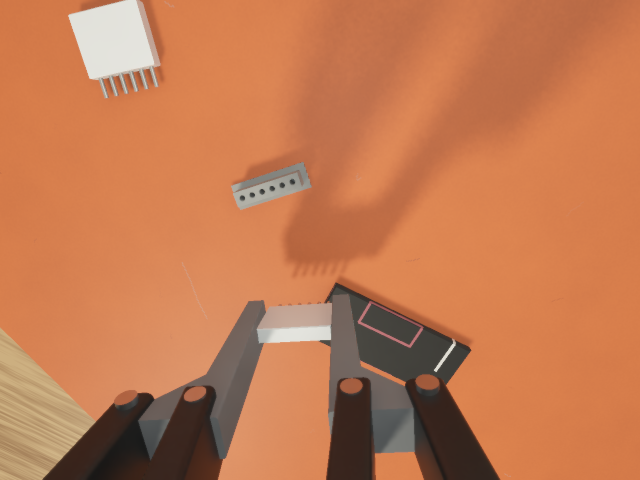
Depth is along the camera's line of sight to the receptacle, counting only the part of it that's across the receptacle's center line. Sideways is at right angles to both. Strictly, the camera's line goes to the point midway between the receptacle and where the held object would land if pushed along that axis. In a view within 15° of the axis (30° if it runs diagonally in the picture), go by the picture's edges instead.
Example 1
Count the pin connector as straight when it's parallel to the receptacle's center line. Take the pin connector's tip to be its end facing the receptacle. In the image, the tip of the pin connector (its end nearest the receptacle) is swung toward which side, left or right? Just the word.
right

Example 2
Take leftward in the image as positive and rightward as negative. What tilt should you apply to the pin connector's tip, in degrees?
4°

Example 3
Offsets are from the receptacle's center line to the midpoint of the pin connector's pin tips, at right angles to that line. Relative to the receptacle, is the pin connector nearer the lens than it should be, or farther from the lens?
Farther

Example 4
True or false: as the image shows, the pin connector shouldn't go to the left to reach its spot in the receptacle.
False

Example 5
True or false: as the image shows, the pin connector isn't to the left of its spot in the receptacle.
True

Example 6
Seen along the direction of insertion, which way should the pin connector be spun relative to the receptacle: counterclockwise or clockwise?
It should be spun counterclockwise.

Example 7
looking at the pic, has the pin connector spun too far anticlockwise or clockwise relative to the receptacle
clockwise

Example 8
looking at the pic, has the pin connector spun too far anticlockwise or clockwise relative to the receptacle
clockwise

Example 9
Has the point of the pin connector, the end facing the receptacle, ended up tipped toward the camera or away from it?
Away from it

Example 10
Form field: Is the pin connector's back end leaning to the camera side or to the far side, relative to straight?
The back end leans 5° to the camera side.

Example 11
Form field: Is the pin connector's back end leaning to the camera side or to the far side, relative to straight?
The back end leans 5° to the camera side.
